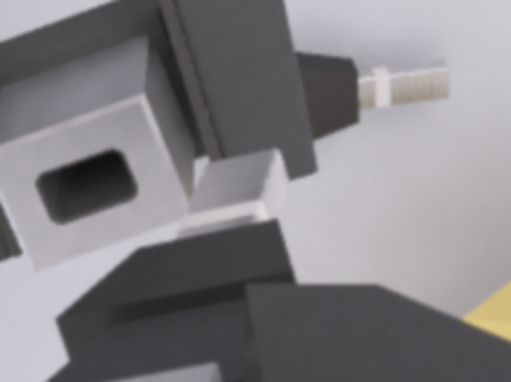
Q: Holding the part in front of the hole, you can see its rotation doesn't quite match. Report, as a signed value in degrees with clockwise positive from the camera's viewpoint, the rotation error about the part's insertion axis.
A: +4 degrees

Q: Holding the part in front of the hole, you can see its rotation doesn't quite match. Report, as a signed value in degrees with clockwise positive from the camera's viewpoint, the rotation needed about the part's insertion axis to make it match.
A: -4 degrees

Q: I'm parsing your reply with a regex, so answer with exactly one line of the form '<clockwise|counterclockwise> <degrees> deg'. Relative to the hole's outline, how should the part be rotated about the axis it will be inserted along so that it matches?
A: counterclockwise 4 deg

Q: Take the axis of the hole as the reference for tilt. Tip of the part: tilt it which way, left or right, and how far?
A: 10° to the left

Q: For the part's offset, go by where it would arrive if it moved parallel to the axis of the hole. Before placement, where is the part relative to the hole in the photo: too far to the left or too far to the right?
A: It's too far to the right.

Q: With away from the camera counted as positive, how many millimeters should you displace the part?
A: 1.7 mm

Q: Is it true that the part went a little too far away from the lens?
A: No

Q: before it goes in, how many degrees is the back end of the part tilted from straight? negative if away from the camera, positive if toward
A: -2°

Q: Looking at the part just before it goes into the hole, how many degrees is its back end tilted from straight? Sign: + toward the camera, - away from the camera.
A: -2°
